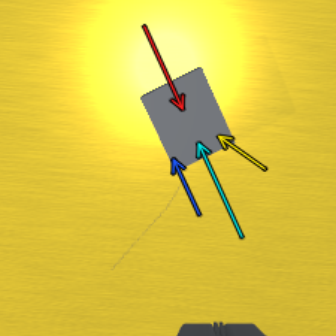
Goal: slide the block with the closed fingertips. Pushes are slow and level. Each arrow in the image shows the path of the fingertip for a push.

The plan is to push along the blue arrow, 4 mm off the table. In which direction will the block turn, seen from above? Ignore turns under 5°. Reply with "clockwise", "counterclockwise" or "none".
clockwise
